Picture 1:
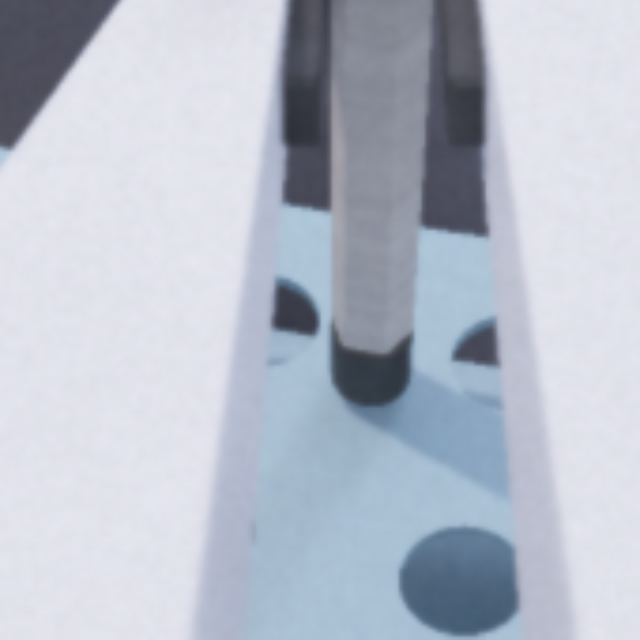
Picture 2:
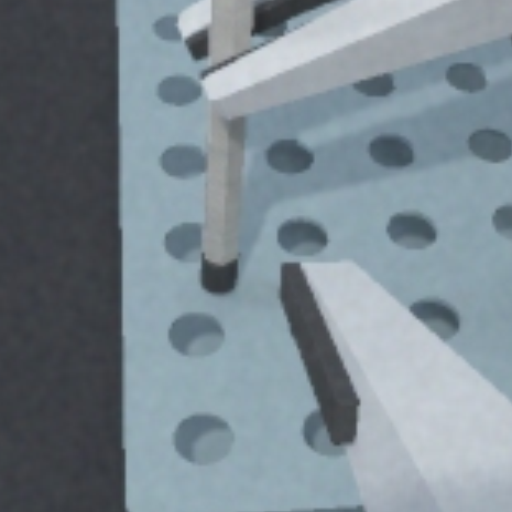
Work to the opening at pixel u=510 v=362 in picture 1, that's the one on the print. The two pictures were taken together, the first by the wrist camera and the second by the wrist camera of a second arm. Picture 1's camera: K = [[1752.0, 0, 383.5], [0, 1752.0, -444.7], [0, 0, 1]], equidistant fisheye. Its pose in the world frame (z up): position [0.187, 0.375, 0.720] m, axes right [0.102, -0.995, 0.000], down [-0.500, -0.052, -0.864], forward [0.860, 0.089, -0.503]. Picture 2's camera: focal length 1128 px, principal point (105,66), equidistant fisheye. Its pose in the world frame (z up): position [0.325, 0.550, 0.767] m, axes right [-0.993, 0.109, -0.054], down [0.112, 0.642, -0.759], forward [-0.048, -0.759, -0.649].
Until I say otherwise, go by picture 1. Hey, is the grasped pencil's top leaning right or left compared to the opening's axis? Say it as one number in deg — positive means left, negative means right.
-1
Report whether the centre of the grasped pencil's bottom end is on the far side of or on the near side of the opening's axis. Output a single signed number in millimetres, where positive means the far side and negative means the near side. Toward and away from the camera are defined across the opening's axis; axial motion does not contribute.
-3.6
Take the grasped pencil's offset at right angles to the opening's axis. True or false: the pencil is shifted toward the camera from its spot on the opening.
True
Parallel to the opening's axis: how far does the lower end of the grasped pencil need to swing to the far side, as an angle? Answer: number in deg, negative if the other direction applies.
-1
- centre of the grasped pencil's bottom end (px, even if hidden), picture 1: (370,378)
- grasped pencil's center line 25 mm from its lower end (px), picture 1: (374,245)
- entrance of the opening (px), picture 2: (190,242)
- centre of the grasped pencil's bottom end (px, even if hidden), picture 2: (218,283)
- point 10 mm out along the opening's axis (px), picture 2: (190,214)
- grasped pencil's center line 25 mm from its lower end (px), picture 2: (222,210)
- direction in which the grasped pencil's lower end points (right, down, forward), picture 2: [0.04, 0.77, 0.63]
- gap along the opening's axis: 1.2 mm
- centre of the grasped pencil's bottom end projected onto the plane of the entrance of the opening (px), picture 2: (218,286)
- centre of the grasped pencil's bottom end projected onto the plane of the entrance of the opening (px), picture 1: (370,384)
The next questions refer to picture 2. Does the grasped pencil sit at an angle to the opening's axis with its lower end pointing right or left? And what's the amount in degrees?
1 degree left
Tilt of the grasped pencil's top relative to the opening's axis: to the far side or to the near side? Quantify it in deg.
1 degree to the far side
